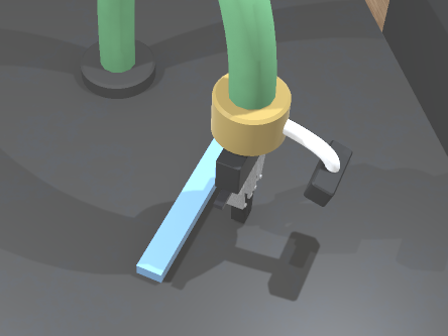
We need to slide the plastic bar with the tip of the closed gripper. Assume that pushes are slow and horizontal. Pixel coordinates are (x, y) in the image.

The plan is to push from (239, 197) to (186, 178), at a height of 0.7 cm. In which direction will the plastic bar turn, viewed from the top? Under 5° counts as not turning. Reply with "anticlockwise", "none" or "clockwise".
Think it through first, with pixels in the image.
In the image, it goes mostly left.
The center of mass is at (193, 198).
The push's line passes above the center of mass.
Pushing left, above the center of mass, turns it counterclockwise.
Answer: anticlockwise
